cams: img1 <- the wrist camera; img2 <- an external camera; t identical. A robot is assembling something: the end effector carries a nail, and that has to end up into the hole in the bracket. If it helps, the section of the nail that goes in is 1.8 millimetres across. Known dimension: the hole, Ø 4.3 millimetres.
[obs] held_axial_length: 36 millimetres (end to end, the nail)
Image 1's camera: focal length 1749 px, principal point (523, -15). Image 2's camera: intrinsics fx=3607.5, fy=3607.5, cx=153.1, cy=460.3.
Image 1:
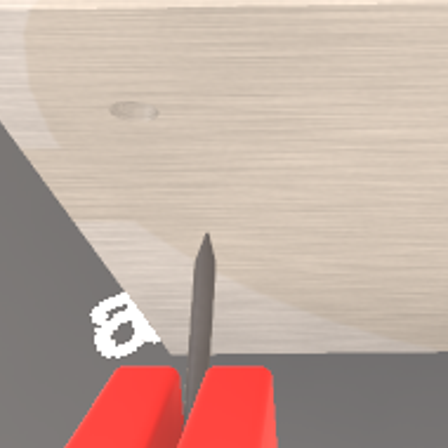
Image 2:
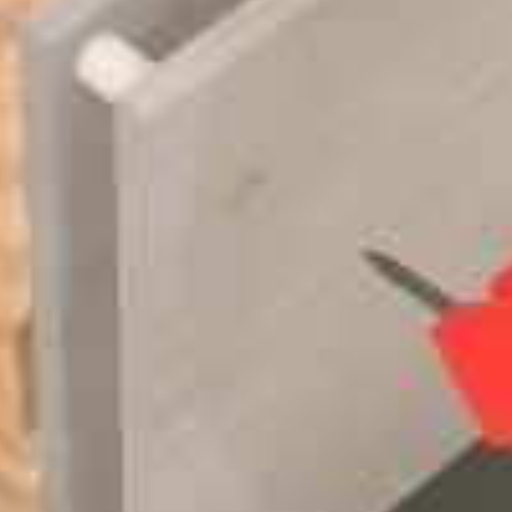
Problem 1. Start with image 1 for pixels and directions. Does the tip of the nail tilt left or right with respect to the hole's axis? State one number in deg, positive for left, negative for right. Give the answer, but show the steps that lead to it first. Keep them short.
Tip at (207, 232)
10 mm back along its center line: (199, 345)
If it were straight, that would be at (197, 347)
The difference has a component of 2.4 px right
At about 12.27 px/mm, that's 2.4 / 12.27 = 0.2 mm
Its rear end leans asin(0.2 / 10) = 1° that way, so its tip points left
Final answer: +1
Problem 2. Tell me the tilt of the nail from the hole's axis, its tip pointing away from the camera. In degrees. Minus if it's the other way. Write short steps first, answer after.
Tip at (207, 232)
10 mm back along its center line: (199, 345)
If it were straight, that would be at (197, 347)
The difference has a component of 1.8 px toward the camera
At about 3.54 px/mm, that's 1.8 / 3.54 = 0.5 mm
Its rear end leans asin(0.5 / 10) = 3° that way, so its tip points away from the camera
Final answer: +3
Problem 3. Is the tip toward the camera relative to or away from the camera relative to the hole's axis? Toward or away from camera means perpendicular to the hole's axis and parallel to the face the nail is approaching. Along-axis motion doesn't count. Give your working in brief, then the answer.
Image 1: tip at (207, 232), hole at (134, 111)
Image 2: tip at (362, 250), hole at (245, 192)
Let g be the gap along the axis, d the offset away from image 1's camera, and s the offset to the right in image 1
s ≈ 7.1 mm
In image 1 it looks 9.7 mm out along the axis: 0.92 g + 0.4 d - 0.01 s = 9.7
In image 2 it looks -2.3 mm across the axis (down is positive): 0.72 d - 0.69 s = -2.3
Solving: g = 9.1 mm, d = 3.6 mm
Final answer: away
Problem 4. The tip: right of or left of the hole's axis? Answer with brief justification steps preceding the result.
Tip at (207, 232), hole at (134, 111)
Gap along the axis ≈ 9.1 mm
Pushed straight in, it lands at (216, 135)
Its miss has a component of 84.0 px right
Scale that way ≈ 11.75 px/mm
Offset = 84.0 / 11.75 = 7.1 mm
Final answer: right
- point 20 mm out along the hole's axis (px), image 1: (107, 340)
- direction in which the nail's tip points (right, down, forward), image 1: [-0.03, -0.86, 0.51]
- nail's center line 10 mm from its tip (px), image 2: (445, 306)
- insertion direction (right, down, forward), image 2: [-0.69, -0.57, 0.43]
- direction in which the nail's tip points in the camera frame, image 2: [-0.72, -0.53, 0.46]
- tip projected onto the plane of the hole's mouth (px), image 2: (291, 196)
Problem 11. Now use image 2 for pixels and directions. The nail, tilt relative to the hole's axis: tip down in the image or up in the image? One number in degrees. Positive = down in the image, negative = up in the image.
+3
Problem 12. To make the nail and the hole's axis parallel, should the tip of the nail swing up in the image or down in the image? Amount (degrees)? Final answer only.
up, 3°
